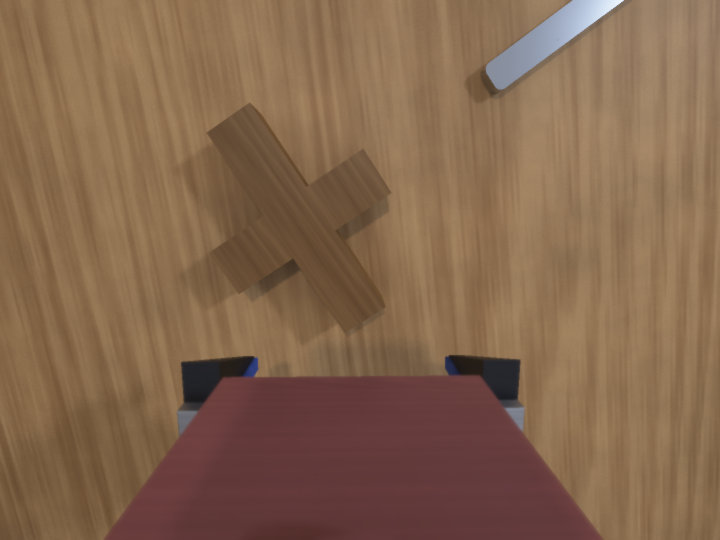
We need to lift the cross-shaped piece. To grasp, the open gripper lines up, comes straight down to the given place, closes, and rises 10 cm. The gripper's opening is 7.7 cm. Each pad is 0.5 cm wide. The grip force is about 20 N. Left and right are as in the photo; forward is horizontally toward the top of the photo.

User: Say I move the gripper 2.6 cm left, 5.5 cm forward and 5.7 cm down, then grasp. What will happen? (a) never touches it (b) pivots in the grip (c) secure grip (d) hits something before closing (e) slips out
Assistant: c

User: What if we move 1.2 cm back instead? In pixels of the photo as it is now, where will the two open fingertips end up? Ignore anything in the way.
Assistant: (259, 391) and (443, 389)

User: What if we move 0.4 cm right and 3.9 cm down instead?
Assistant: (282, 333) and (434, 332)
